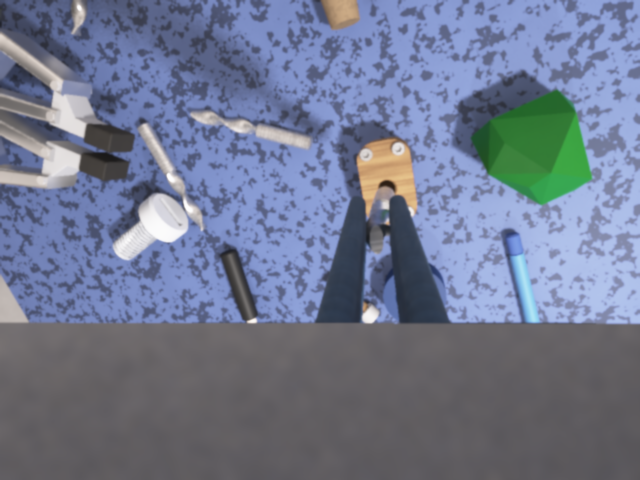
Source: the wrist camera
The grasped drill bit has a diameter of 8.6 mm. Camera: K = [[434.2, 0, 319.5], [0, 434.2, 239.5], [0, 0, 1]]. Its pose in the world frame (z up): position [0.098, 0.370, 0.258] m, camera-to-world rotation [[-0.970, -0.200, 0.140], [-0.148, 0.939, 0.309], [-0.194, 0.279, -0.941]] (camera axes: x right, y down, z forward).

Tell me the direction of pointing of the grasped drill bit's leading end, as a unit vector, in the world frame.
[0.02, 0.02, -1.00]
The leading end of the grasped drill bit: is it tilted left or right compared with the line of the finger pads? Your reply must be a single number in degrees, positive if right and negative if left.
+3
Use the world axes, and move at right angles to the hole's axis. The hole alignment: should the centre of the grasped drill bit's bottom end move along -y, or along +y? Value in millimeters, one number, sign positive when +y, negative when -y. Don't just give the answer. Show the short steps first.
Move right ≈ -1.3 mm, along [-0.99, -0.15, 0.00]
Move down in the image ≈ 4.3 mm, along [-0.15, 0.99, 0.00]
y: -1.3 × -0.15 + 4.3 × 0.99 = 4.5 mm
=> +4.5
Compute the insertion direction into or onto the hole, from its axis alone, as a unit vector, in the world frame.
[0.00, 0.00, -1.00]
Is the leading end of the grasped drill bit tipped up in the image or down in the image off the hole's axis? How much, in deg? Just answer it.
down, 1 degree
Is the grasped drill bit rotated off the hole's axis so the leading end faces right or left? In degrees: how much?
left, 1 degree
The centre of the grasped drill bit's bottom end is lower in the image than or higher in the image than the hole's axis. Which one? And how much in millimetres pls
higher, 4.3 mm
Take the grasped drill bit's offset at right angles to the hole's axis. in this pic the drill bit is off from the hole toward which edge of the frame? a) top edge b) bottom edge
a
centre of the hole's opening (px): [386, 189]
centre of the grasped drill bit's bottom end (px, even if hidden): [385, 195]
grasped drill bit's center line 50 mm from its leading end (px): [380, 220]
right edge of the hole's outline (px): [395, 189]
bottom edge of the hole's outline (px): [386, 197]
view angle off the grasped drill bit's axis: 10 degrees
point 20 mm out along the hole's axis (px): [384, 195]
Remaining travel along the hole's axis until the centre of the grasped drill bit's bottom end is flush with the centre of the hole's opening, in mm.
Can't tell exactly from nearly end-on: roughly 28 to 53 mm. A side view would help.
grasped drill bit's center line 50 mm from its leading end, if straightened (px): [377, 223]
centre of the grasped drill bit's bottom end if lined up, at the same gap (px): [381, 205]
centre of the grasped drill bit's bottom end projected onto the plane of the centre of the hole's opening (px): [389, 181]
